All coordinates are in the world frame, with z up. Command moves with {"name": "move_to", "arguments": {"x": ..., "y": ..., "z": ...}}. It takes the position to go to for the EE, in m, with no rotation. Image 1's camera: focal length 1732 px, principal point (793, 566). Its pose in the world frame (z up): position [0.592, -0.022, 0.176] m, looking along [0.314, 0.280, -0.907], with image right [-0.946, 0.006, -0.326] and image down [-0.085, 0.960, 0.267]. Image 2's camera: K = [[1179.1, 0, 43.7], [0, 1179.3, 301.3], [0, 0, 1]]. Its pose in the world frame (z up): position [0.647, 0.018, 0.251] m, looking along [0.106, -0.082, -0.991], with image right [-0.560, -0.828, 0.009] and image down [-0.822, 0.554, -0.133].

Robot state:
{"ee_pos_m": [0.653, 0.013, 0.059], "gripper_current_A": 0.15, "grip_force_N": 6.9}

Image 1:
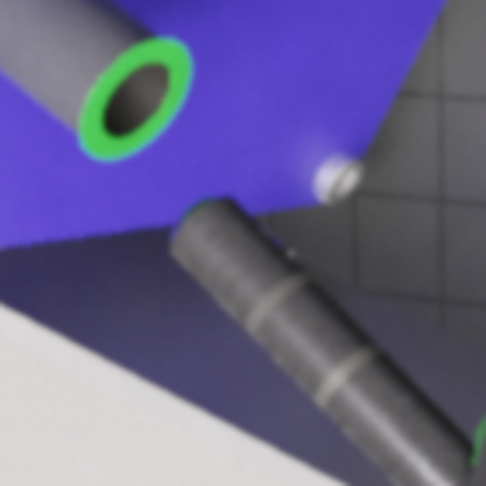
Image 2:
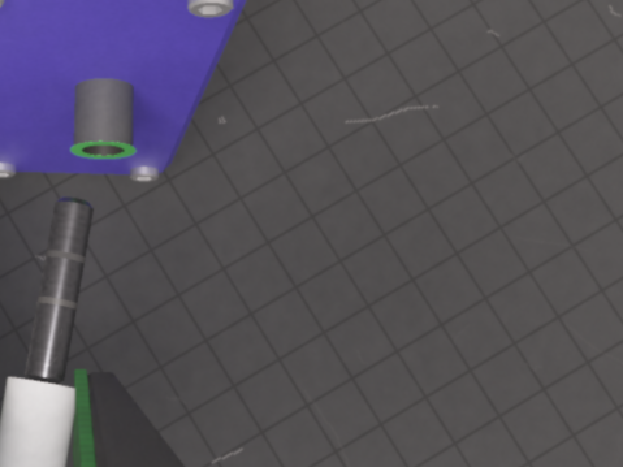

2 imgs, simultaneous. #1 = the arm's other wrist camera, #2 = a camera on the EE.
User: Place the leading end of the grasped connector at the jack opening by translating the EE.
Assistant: {"name": "move_to", "arguments": {"x": 0.657, "y": 0.005, "z": 0.059}}

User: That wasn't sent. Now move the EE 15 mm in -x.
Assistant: {"name": "move_to", "arguments": {"x": 0.638, "y": 0.013, "z": 0.059}}
